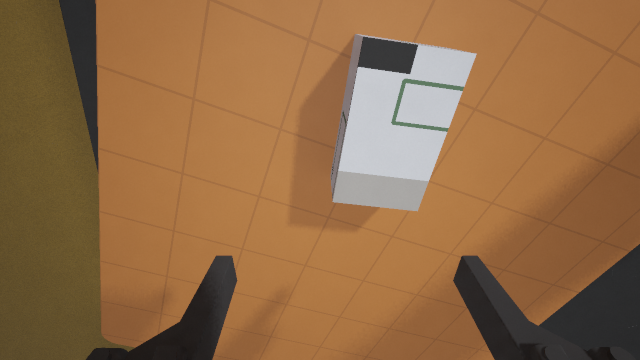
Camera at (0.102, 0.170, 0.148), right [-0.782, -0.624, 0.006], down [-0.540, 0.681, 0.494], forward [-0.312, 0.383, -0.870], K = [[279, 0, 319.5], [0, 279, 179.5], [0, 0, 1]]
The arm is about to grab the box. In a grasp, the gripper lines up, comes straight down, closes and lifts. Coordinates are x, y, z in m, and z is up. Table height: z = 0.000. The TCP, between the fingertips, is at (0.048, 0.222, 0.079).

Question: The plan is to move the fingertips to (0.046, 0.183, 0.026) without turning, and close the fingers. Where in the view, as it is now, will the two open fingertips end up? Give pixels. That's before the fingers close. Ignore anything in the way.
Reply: (312, 134) and (479, 135)

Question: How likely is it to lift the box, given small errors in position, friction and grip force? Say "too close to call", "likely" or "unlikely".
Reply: too close to call
